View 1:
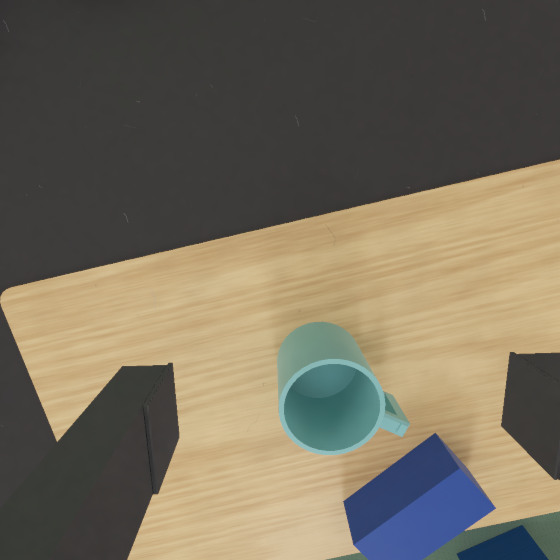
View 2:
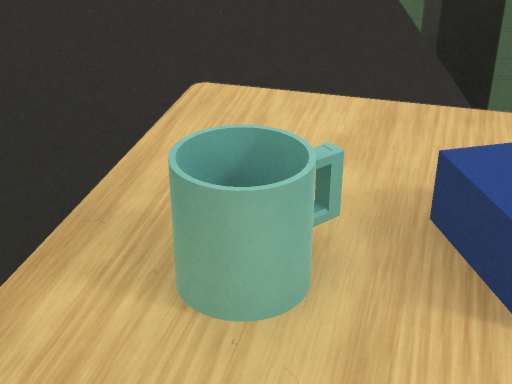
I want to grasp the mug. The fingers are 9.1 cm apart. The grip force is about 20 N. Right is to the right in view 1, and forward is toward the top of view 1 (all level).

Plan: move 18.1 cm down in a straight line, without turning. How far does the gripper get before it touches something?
All the way
